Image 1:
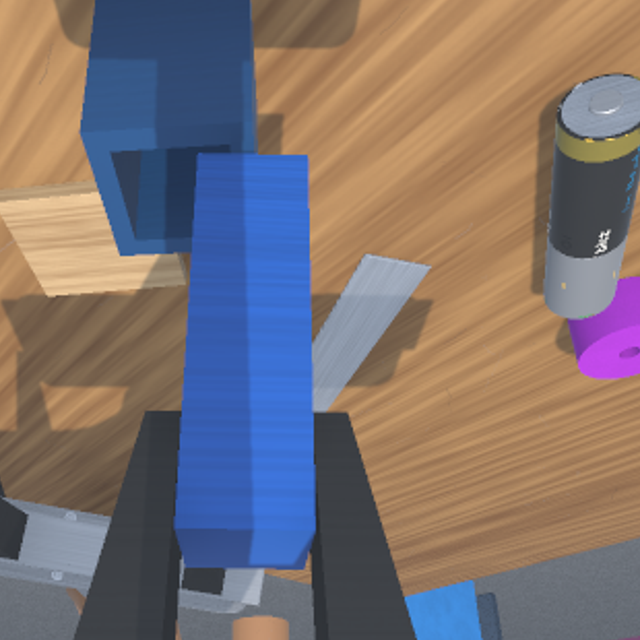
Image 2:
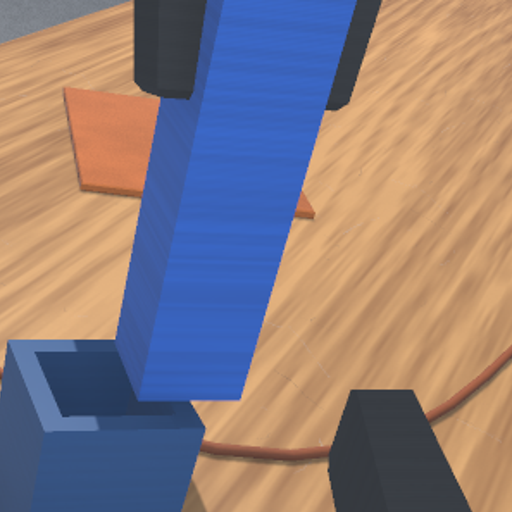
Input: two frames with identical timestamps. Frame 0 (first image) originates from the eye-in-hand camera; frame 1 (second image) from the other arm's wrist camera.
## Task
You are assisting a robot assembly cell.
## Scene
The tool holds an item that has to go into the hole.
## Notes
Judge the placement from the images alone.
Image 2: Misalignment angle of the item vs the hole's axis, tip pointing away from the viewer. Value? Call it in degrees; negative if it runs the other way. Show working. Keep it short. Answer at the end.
If it were straight, the item would be seen about 60° from end-on
It's seen about 59° from end-on
Its rear end leans 60 - 59 = 1° toward the viewer, so its tip points away from the viewer
Answer: 1
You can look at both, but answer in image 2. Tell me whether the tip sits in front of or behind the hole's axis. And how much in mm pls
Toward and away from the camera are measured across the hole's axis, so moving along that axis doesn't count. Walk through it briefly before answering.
Image 2: tip at x=175, y=371, hole at x=103, y=382
Image 1: tip at x=252, y=197, hole at x=178, y=196
Let g be the gap along the axis, d the offset away from image 2's camera, and s the offset to the right in image 2
s ≈ 13.1 mm
In image 2 it looks 5.0 mm out along the axis: 0.85 g + 0.52 d - 0.02 s = 5.0
In image 1 it looks -1.0 mm out along the axis: 0.69 g - 0.71 d + 0.18 s = -1.0
Solving: g = 2.1 mm, d = 6.7 mm
Answer: behind, 6.7 mm
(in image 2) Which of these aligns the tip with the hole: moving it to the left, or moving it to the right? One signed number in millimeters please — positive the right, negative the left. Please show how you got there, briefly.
Tip at x=175, y=371, hole at x=103, y=382
Gap along the axis ≈ 2.1 mm
Pushed straight in, it lands at x=173, y=380
Its miss has a component of 67.3 px to the right
Scale that way ≈ 5.15 px/mm
Offset = 67.3 / 5.15 = 13.1 mm
Answer: -13.1
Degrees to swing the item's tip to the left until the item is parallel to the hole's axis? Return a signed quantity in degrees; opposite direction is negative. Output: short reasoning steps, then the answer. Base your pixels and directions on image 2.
Tip at x=175, y=371
50 mm back along its center line: x=236, y=115
If it were straight, that would be at x=243, y=113
The difference has a component of 7.0 px to the left
At about 6.1 px/mm, that's 7.0 / 6.1 = 1.1 mm
Its rear end leans asin(1.1 / 50) = 1° that way, so its tip points to the right
Answer: 1
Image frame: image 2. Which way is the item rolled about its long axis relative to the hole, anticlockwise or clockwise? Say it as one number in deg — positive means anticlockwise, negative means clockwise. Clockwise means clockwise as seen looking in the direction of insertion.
-4
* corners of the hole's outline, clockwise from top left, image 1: x=109, y=151, x=230, y=144, x=238, y=234, x=135, y=240
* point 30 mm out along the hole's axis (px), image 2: x=134, y=237
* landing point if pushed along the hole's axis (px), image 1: x=252, y=189
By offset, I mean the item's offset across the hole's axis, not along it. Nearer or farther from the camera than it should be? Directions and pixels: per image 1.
nearer
